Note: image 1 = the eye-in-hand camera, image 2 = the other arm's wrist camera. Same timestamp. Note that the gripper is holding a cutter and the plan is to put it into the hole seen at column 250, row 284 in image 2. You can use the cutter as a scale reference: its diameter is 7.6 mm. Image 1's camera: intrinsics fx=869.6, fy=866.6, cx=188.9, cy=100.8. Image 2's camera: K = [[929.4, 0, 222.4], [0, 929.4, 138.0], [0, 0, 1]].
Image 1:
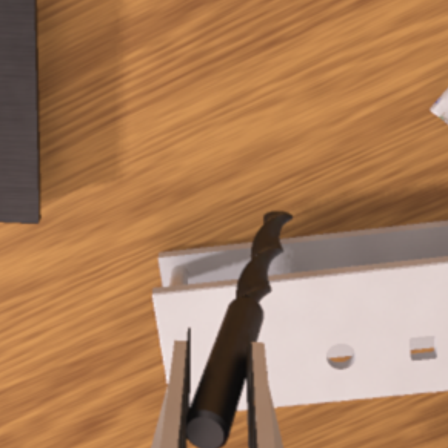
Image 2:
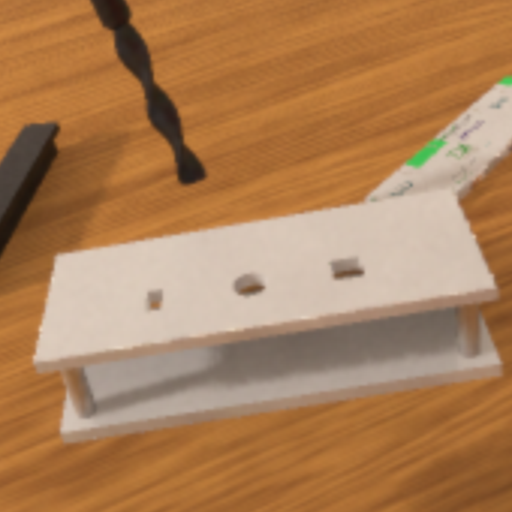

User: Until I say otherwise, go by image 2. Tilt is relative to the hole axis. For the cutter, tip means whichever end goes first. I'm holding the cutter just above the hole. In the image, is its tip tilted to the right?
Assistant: Yes

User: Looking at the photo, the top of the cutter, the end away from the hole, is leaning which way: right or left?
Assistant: left

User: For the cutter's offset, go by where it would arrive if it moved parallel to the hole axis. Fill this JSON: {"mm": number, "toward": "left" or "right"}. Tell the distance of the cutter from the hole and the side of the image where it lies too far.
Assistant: {"mm": 7.6, "toward": "left"}

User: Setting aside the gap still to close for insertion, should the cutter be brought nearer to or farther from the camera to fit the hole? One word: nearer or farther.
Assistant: nearer

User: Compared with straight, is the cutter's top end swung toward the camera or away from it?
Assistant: The top end is swung away from the camera.

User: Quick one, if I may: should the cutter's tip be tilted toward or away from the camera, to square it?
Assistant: Away

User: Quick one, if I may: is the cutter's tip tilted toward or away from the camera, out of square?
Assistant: Toward
